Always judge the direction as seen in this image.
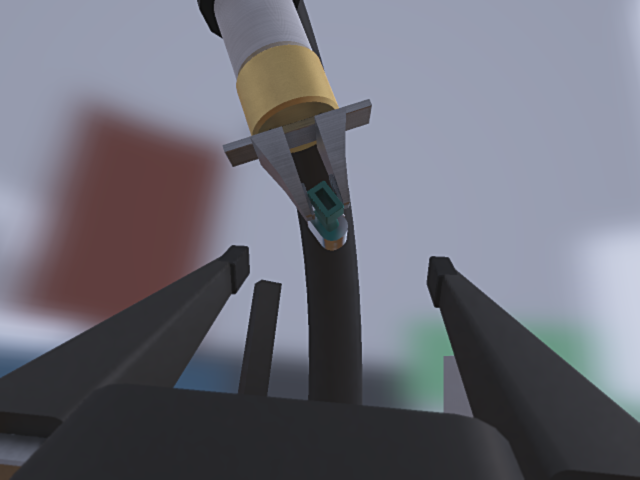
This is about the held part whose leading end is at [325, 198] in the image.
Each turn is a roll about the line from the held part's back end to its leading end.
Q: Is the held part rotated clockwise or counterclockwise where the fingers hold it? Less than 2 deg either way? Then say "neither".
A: Counterclockwise
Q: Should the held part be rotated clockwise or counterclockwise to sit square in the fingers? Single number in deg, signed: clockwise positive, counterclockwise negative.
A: 17
